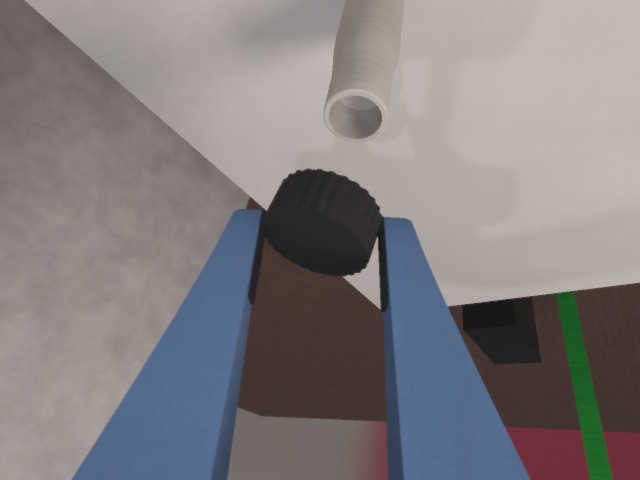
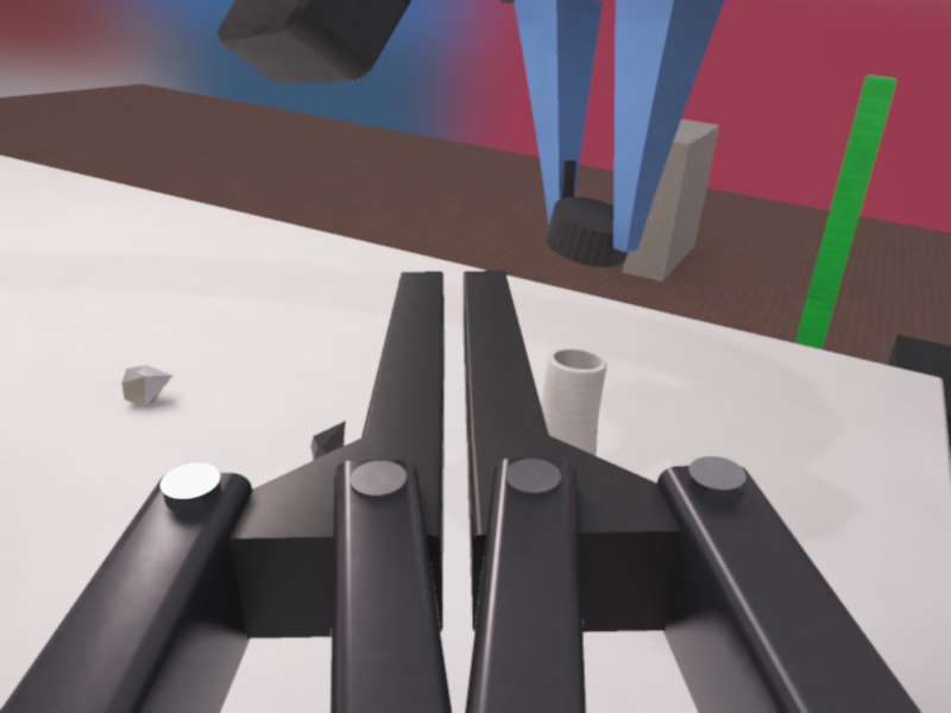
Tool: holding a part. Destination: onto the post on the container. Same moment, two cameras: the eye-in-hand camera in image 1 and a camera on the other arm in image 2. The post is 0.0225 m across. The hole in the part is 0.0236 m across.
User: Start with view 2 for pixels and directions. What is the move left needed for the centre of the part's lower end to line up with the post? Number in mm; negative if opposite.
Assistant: -3.3
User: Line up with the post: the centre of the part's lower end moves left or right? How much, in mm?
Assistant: 3.3 mm right
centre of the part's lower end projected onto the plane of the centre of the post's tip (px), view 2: [568, 363]
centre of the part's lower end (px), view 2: [585, 247]
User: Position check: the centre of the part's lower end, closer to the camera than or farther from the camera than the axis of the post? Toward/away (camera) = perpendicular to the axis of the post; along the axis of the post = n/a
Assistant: closer
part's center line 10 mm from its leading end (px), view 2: [593, 221]
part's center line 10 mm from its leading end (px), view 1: [317, 236]
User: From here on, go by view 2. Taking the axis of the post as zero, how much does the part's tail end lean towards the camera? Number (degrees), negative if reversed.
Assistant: +7
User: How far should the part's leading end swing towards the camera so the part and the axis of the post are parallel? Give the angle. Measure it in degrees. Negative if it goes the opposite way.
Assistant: +7
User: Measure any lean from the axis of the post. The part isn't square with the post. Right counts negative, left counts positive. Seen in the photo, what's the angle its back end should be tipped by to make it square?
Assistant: 7°
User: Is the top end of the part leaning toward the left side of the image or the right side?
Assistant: Right side
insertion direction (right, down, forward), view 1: [0.16, -0.82, 0.55]
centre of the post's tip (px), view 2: [577, 359]
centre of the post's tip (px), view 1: [355, 118]
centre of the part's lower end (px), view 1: [329, 207]
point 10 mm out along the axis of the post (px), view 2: [581, 334]
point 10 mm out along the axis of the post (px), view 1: [351, 138]
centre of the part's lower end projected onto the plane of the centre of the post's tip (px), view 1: [349, 102]
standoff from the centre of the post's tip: 45.0 mm
